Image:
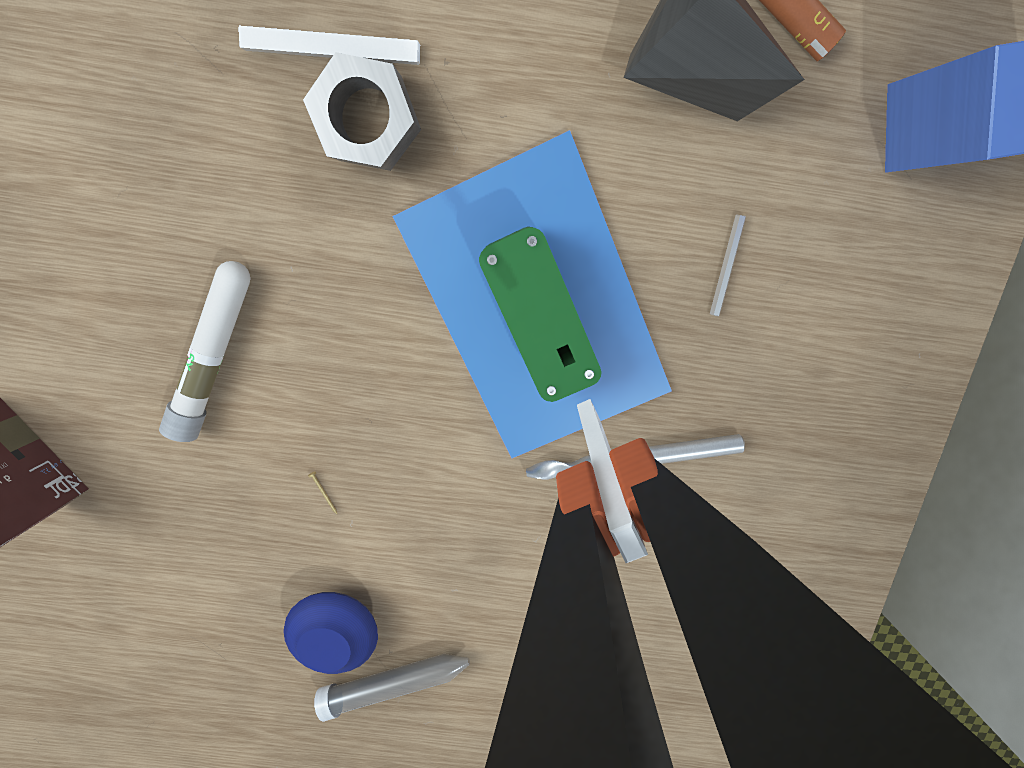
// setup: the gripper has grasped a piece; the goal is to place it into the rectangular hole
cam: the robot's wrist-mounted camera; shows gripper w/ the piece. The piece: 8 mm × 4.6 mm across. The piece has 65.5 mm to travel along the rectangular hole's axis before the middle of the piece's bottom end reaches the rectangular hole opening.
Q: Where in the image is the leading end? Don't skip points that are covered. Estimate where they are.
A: [588, 412]
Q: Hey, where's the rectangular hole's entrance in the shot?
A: [566, 355]
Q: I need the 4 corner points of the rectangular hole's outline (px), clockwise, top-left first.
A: [556, 349], [567, 344], [575, 362], [564, 367]
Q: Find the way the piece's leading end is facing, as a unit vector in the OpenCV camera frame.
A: [0.02, -0.29, 0.96]
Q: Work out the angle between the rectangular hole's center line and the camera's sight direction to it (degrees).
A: 15°
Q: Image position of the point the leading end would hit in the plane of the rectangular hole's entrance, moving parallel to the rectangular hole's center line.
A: [567, 361]
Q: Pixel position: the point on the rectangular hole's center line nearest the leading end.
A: [586, 403]
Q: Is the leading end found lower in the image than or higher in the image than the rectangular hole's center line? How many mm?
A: Lower, 3 mm
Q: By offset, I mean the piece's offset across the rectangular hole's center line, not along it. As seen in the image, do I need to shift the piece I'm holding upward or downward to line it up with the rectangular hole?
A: upward
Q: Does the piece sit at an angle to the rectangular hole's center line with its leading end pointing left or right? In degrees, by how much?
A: Right, 2°
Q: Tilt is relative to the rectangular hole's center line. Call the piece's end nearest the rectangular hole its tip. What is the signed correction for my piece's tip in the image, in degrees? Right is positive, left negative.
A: -2°
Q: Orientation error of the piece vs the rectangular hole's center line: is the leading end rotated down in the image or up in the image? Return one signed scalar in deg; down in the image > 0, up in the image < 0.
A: -1
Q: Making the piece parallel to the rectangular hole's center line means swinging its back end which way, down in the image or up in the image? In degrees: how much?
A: Up, 1°
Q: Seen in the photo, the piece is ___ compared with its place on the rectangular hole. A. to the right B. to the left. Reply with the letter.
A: A
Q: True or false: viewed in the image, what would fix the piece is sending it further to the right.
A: False
